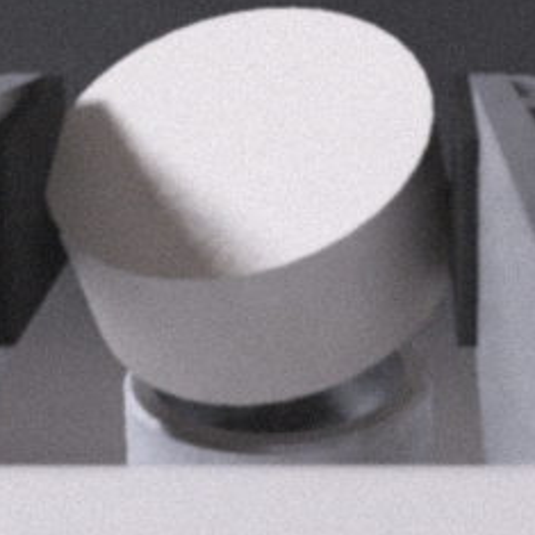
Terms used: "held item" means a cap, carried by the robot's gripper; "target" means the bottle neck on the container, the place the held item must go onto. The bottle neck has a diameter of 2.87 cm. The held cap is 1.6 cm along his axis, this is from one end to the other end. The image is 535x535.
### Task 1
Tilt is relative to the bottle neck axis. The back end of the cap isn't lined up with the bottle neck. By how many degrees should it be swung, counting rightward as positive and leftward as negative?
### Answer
+11°

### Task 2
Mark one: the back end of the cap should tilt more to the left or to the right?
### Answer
right

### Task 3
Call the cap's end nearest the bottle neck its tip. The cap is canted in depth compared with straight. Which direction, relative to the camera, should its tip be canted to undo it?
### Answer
Toward the camera

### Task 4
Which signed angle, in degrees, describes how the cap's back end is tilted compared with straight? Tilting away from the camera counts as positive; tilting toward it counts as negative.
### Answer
-22°

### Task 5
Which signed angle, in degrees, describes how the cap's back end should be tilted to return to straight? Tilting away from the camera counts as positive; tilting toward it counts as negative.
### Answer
+22°
